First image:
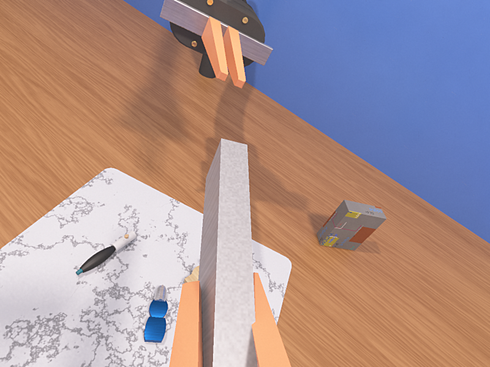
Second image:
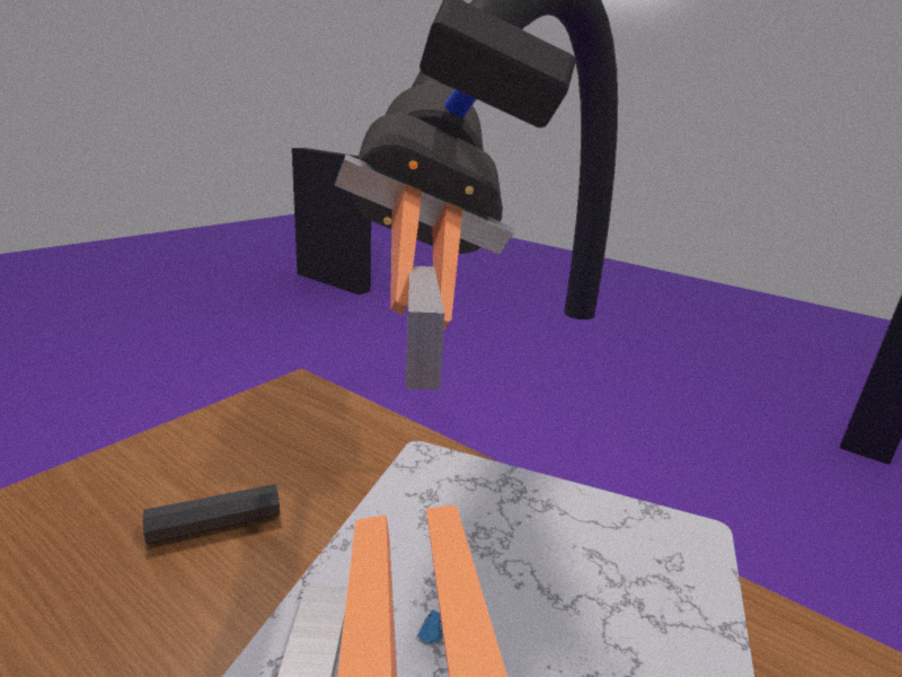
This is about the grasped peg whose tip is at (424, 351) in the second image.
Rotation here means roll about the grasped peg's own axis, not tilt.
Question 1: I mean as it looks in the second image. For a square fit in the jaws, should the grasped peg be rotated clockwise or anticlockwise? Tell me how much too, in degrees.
clockwise, 20°
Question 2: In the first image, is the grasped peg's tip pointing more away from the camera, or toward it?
away
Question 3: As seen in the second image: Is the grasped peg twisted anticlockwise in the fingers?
yes
